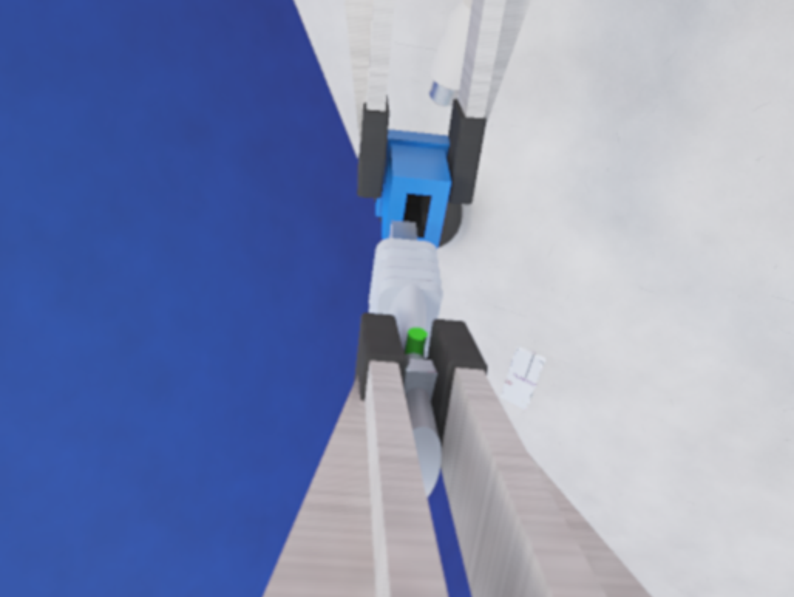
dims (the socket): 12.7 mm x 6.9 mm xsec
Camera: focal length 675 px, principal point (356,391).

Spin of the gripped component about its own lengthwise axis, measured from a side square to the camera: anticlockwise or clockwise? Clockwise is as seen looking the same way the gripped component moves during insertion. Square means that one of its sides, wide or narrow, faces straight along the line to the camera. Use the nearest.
Clockwise
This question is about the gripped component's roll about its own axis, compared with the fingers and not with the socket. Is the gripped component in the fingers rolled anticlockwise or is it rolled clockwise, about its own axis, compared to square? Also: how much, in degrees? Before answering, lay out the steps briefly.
Across its tip, its midline runs from (390,237) to (409,238)
Square in the fingers, that would run from (390,237) to (409,238)
So it's rolled about 0°
So: 0 degrees
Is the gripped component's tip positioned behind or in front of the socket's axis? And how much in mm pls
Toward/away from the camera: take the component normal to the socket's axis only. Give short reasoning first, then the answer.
Tip at (400,238), socket at (415,216)
Gap along the axis ≈ 5.7 mm
Pushed straight in, it lands at (399,227)
Its miss has a component of 9.8 px away from the viewer
Scale that way ≈ 3.34 px/mm
Offset = 9.8 / 3.34 = 2.9 mm
So: 2.9 mm behind
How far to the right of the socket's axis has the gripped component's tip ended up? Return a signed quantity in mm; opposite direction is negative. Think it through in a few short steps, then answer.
Tip at (400,238), socket at (415,216)
Gap along the axis ≈ 5.7 mm
Pushed straight in, it lands at (399,227)
Its miss has a component of 17.4 px to the left
Scale that way ≈ 3.68 px/mm
Offset = 17.4 / 3.68 = 4.7 mm
So: -4.7
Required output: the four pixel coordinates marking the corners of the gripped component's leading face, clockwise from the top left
(393,220), (412,222), (406,254), (388,253)
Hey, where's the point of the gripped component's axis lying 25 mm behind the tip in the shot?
(403,288)
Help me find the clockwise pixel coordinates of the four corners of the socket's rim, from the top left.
(406,192), (432,195), (424,238), (399,236)
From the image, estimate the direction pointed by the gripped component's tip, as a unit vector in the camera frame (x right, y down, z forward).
[0.02, -0.66, 0.75]
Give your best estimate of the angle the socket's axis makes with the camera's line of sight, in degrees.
27
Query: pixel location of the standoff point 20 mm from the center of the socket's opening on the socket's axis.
(420,253)
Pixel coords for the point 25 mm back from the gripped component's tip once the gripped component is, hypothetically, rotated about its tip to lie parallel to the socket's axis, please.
(403,288)
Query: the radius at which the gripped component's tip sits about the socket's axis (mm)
5.6
